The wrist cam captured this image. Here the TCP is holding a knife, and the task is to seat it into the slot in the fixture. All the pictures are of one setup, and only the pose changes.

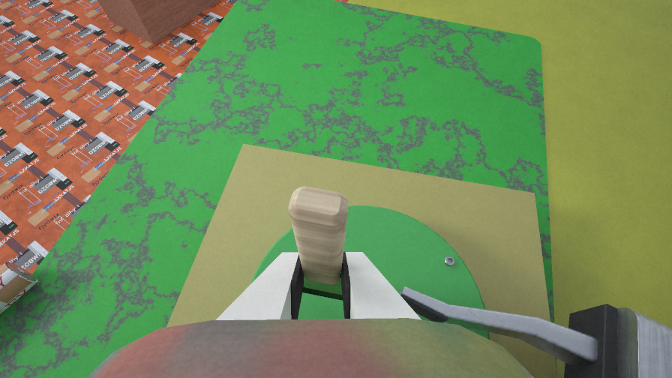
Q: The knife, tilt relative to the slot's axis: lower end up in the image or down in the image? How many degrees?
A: 0°

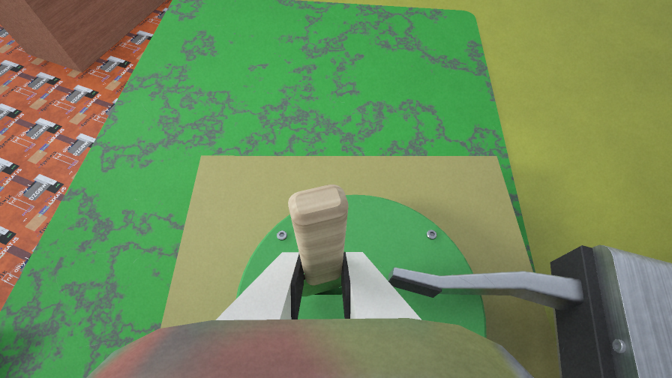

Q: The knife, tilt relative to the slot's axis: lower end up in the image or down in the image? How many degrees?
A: 0°
